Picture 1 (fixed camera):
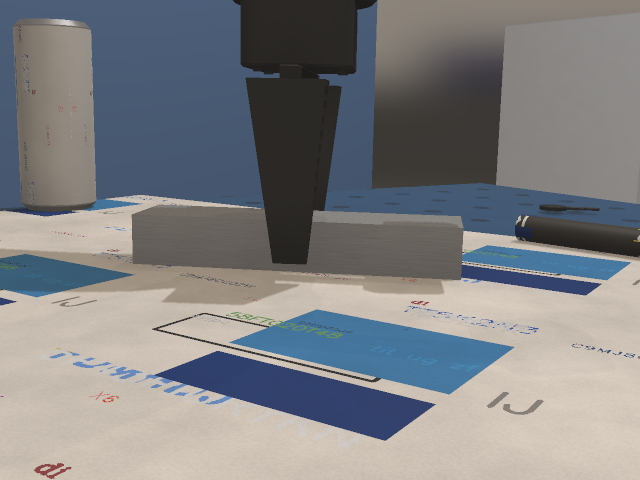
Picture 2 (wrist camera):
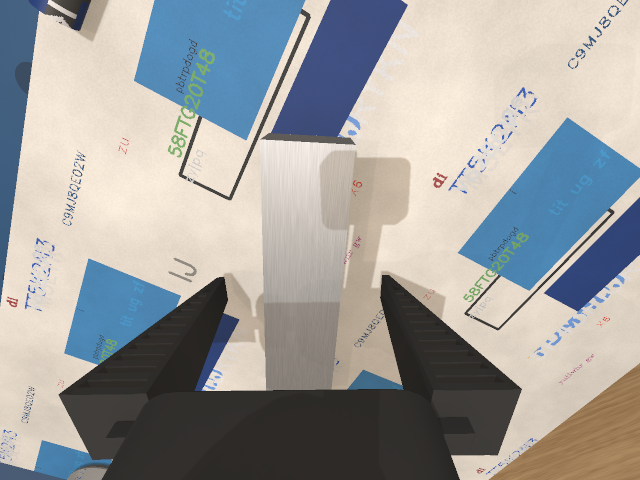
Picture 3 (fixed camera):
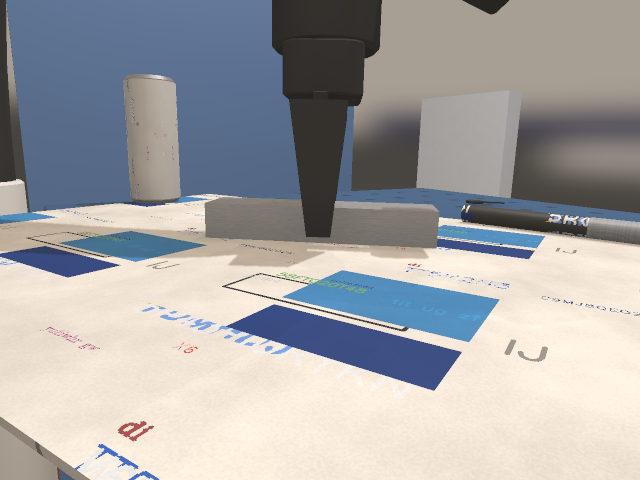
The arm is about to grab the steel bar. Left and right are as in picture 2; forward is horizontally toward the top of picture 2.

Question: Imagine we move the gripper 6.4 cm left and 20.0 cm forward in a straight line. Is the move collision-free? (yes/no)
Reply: no
